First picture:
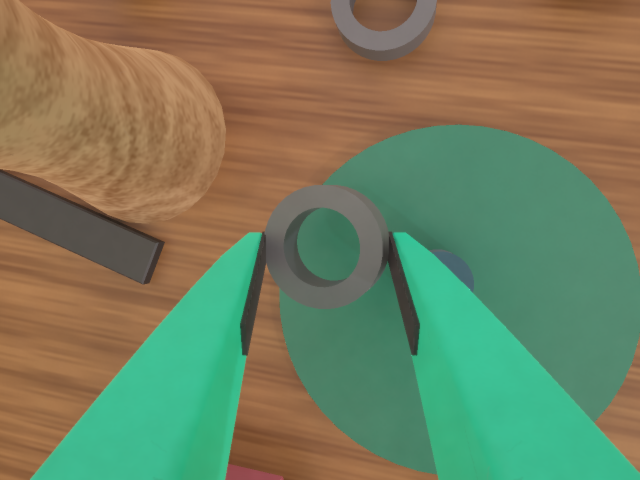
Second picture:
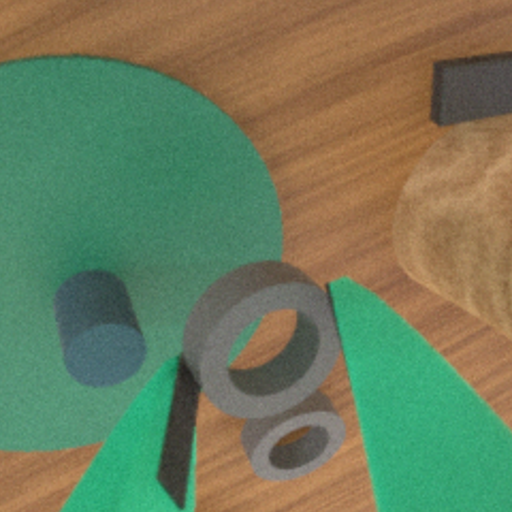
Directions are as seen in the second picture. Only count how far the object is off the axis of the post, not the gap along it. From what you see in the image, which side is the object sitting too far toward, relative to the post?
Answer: The right
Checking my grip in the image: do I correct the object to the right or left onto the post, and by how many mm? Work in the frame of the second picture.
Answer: Left, 30.1 mm
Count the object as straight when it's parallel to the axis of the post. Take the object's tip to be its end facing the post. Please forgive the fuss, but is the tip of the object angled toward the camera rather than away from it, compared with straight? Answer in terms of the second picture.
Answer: No
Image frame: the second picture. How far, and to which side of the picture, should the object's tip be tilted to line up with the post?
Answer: 6° to the right
